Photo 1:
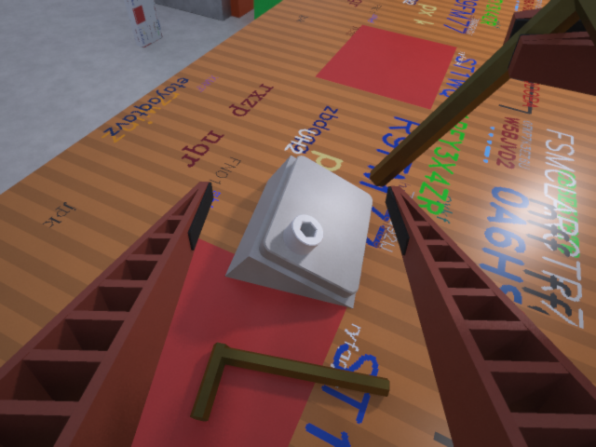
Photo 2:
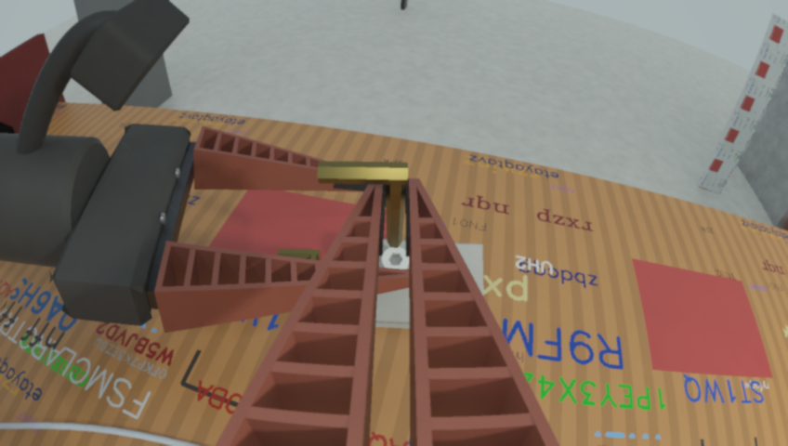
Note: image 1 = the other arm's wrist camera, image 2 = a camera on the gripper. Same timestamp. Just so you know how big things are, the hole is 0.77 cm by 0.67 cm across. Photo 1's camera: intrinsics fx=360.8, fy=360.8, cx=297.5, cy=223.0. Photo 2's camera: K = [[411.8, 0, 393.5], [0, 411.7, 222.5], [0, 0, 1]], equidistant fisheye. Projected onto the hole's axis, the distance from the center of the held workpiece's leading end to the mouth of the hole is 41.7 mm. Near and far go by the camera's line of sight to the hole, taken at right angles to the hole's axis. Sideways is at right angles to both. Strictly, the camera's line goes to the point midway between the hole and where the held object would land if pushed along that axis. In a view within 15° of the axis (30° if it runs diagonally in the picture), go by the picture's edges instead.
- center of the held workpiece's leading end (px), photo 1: (376, 179)
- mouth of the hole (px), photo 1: (308, 229)
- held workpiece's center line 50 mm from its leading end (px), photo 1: (512, 57)
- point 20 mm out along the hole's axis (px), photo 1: (333, 203)
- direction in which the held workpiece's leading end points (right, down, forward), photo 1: [-0.45, 0.46, 0.77]
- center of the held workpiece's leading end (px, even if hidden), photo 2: (394, 241)
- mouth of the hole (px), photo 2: (395, 259)
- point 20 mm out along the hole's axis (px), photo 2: (397, 247)
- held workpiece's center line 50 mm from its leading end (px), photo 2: (395, 196)
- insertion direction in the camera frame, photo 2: [-0.04, 0.36, 0.93]
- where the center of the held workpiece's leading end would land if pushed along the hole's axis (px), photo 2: (391, 266)
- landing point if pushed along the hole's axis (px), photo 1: (315, 237)

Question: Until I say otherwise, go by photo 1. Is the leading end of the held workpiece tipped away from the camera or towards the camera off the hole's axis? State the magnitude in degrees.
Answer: away, 2 degrees

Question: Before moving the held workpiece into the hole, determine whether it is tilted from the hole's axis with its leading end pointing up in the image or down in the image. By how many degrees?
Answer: up, 2 degrees

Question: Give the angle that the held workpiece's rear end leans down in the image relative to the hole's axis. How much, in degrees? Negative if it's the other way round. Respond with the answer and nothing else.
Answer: 2
